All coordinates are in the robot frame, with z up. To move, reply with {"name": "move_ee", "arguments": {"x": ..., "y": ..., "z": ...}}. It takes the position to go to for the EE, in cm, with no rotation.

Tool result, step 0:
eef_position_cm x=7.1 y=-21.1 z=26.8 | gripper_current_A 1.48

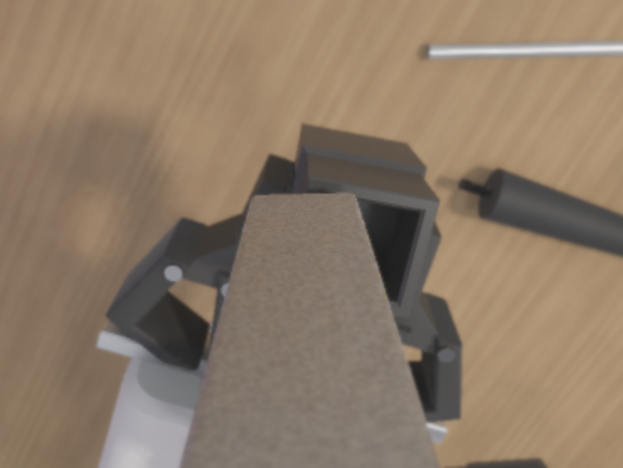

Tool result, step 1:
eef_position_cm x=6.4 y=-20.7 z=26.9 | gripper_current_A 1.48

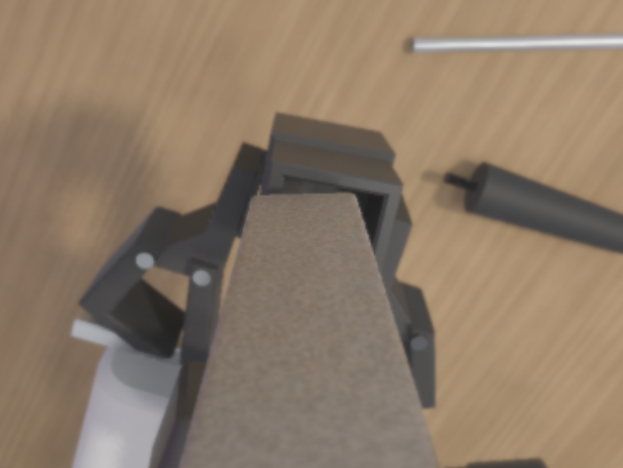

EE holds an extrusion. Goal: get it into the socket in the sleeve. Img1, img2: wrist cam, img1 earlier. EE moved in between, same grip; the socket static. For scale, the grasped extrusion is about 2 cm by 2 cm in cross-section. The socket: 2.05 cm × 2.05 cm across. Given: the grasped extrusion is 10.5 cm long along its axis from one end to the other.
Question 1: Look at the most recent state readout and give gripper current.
1.48 A
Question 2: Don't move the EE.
{"name": "move_ee", "arguments": {"x": 6.4, "y": -20.7, "z": 26.9}}
